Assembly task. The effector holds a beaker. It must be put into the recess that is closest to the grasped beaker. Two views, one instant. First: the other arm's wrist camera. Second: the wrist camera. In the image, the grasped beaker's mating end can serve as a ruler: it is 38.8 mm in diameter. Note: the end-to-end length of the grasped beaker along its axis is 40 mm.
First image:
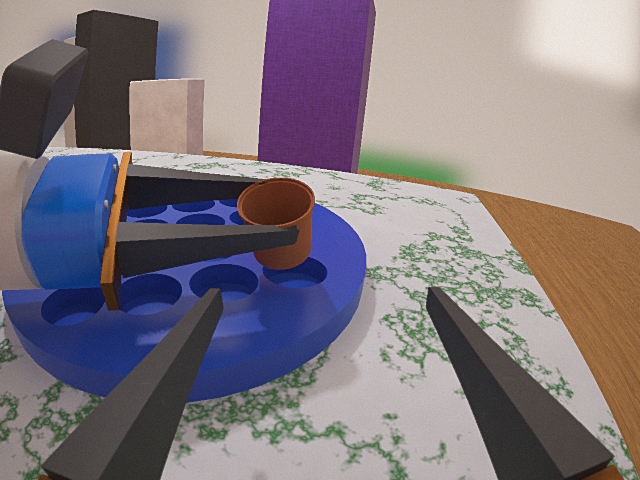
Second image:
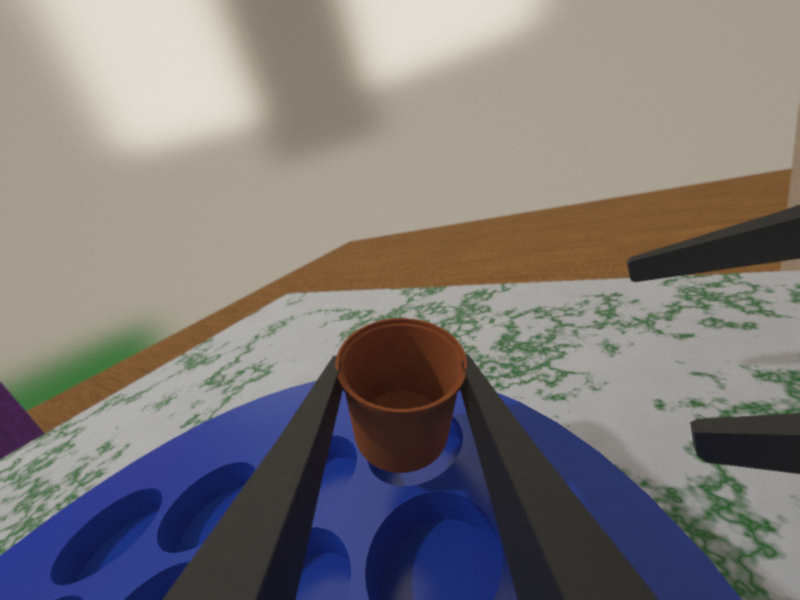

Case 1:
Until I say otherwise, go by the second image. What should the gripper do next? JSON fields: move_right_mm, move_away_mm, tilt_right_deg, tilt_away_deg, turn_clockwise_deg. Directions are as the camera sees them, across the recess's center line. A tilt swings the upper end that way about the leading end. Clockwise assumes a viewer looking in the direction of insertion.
{"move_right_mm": 3.0, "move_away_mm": 9.3, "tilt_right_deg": -13, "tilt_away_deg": 17, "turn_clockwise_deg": 0}
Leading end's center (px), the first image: (282,247)
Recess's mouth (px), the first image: (294,269)
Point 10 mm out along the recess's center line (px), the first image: (295,257)
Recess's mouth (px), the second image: (414,442)
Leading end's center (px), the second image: (401,427)
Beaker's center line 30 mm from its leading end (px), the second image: (401,376)
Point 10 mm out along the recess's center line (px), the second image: (408,425)
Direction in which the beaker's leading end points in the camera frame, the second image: [0.00, 0.82, 0.57]
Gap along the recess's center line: 18.3 mm
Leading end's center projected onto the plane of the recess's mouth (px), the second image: (413,459)
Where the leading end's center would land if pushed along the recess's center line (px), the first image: (281,270)
